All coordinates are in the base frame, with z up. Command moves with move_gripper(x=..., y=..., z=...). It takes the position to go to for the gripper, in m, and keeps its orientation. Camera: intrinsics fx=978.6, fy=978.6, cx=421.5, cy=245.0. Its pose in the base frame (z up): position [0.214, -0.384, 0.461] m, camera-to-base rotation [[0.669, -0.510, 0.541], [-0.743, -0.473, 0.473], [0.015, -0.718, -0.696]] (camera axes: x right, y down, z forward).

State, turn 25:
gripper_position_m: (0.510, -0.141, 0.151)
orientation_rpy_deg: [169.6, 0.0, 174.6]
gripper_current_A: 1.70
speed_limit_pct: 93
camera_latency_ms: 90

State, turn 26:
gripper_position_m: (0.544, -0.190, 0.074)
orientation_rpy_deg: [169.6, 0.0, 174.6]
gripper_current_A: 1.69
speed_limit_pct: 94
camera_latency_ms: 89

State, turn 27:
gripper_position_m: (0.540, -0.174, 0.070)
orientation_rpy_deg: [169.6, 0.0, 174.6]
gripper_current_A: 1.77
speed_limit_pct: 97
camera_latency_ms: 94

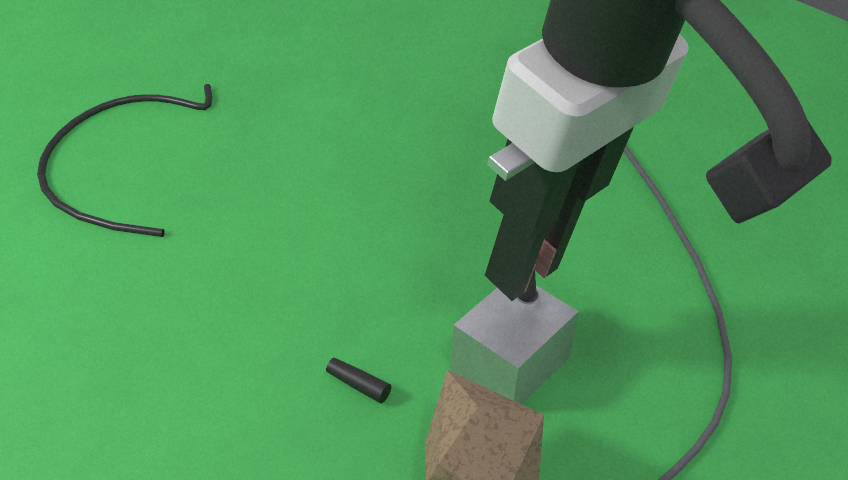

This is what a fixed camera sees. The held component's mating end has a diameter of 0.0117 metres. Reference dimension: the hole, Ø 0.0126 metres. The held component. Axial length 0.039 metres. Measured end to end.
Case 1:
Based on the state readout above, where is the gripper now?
(0.540, -0.174, 0.070)

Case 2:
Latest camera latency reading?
94 ms

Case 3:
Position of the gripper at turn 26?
(0.544, -0.190, 0.074)
